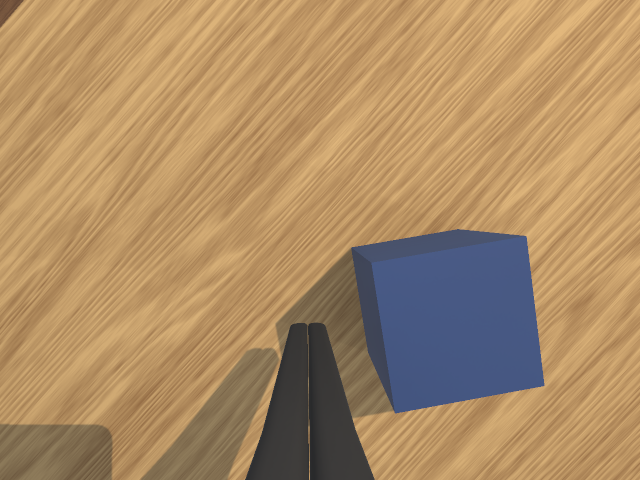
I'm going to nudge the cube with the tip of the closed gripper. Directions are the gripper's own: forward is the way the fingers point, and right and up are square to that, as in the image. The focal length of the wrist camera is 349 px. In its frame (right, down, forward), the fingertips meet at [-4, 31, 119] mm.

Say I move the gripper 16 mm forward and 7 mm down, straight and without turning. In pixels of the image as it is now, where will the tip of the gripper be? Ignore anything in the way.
[307, 315]

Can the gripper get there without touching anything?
Yes.

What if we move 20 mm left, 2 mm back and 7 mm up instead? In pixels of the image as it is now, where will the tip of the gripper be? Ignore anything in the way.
[246, 319]

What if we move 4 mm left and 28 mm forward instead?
[298, 283]
